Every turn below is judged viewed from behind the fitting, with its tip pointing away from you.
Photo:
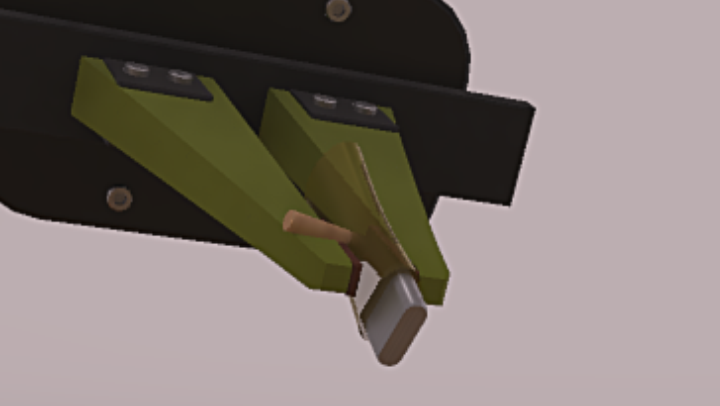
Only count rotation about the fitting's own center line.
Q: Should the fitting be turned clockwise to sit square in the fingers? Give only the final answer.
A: yes
